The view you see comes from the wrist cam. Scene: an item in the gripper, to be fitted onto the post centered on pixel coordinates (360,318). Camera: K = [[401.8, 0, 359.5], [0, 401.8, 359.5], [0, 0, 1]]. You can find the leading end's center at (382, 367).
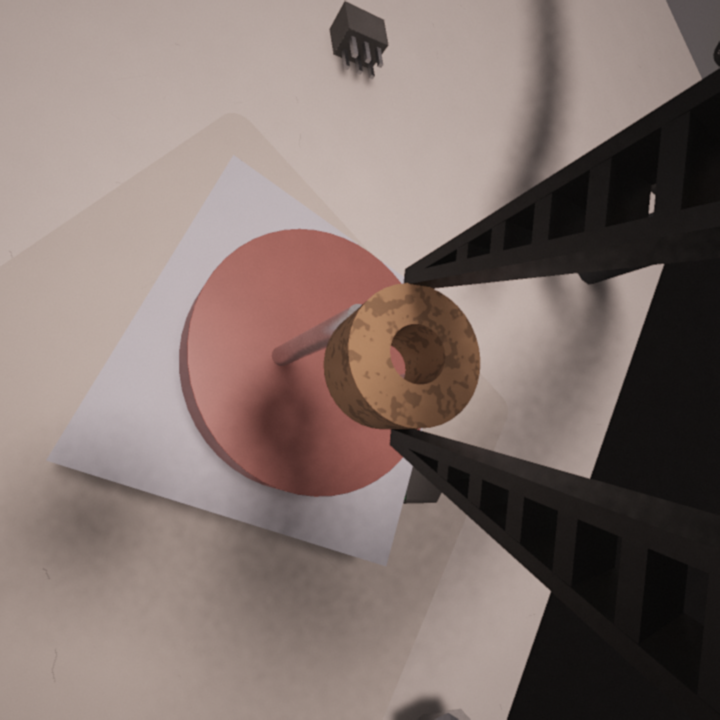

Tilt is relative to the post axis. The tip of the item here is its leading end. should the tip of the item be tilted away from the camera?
no
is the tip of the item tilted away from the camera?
yes
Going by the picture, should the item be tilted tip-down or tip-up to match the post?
tip-up
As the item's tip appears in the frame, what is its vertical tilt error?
Tip tilted down
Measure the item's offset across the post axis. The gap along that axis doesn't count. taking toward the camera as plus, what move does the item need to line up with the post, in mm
-8.1 mm
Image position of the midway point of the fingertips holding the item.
(408, 358)
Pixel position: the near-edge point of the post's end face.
(348, 321)
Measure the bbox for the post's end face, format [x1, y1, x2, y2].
[347, 304, 372, 332]
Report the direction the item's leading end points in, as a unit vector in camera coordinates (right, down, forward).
[-0.34, 0.17, 0.93]
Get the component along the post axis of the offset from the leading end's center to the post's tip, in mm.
12.8
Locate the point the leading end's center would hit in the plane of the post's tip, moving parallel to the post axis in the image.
(358, 374)
